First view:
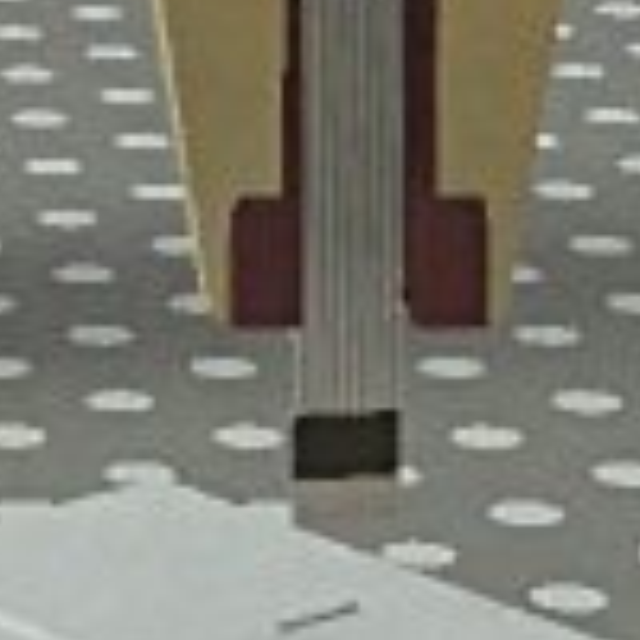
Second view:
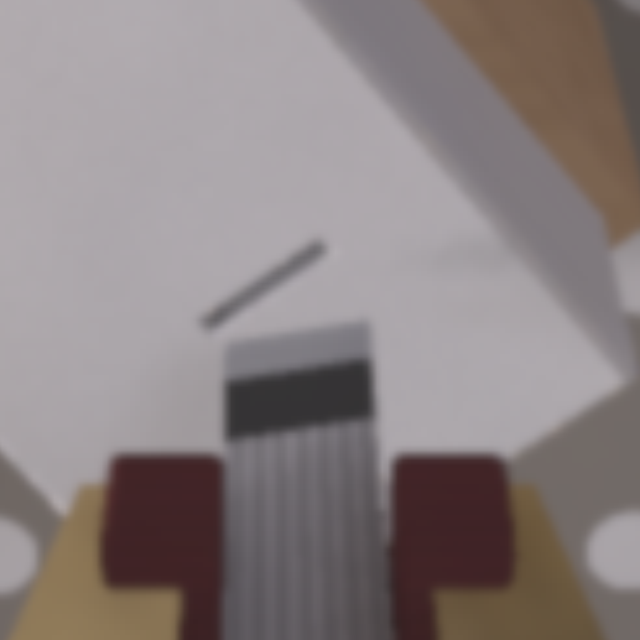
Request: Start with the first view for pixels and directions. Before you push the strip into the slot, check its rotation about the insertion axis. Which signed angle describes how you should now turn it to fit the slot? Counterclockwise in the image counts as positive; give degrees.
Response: +28°
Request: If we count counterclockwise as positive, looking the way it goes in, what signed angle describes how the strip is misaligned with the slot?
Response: -28°
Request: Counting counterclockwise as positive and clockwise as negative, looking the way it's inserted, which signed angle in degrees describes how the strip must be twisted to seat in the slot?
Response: 28°
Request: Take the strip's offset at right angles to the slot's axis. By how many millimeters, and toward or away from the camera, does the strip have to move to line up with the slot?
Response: 2.0 mm toward the camera.
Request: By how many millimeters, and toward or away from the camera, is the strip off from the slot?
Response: 2.0 mm away from the camera.
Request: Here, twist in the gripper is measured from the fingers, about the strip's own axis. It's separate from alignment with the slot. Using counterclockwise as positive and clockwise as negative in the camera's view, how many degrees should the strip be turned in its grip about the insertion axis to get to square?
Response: -10°
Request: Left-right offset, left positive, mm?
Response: -1.9 mm
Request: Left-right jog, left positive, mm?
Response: 1.9 mm
